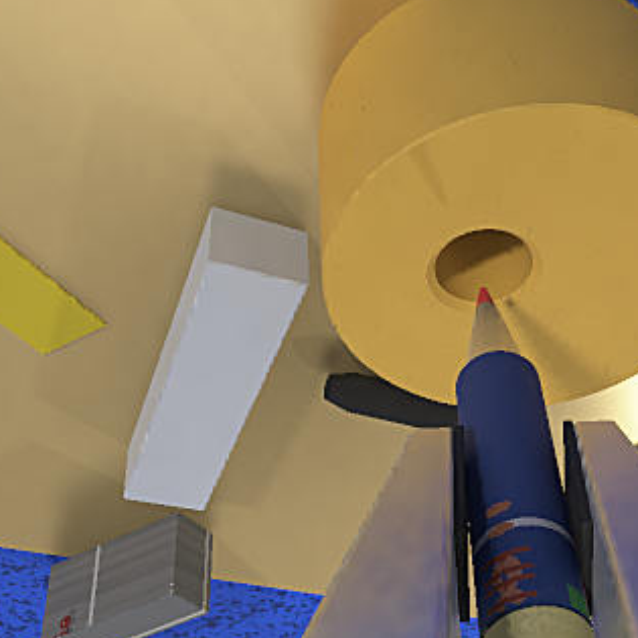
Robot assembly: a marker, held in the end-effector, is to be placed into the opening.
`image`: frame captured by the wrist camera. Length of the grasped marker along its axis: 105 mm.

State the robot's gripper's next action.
Swing the marker's rear end 17° further from the camera, pivoting on its leading end. Shift the marker 3.3 mm further from the camera. Then slide it straight in.

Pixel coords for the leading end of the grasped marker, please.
[483, 290]

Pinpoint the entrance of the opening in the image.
[484, 272]

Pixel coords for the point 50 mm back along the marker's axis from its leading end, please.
[505, 438]

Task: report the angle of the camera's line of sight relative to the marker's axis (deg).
28°

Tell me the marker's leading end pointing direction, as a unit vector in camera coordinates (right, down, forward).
[-0.09, -0.61, 0.79]

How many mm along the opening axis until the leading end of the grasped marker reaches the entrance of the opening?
8.0 mm

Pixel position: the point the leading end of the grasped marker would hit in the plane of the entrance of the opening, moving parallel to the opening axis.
[478, 261]
